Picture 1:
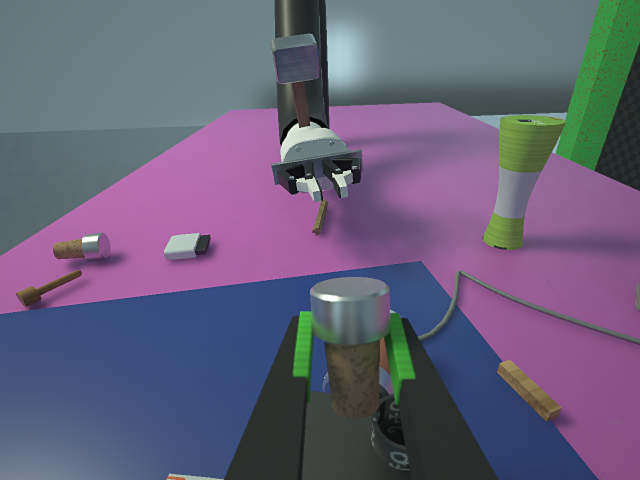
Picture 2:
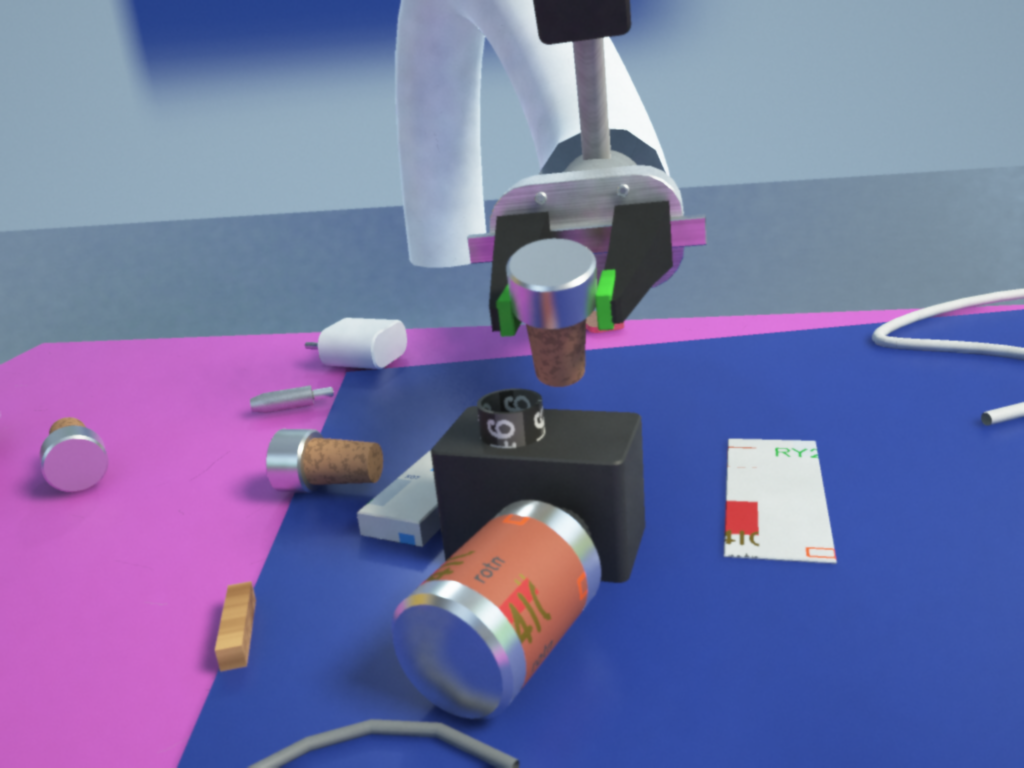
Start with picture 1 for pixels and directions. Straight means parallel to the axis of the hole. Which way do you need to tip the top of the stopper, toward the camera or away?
toward

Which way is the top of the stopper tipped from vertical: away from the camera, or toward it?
away

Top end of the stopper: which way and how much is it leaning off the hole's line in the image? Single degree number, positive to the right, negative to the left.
-5.9°

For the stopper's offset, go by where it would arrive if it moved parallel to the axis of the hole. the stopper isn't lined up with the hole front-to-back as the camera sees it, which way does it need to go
back, away from the camera

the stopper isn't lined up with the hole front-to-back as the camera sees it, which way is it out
forward, toward the camera

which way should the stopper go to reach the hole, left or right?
right

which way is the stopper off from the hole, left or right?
left

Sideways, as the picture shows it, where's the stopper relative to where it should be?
Too far left
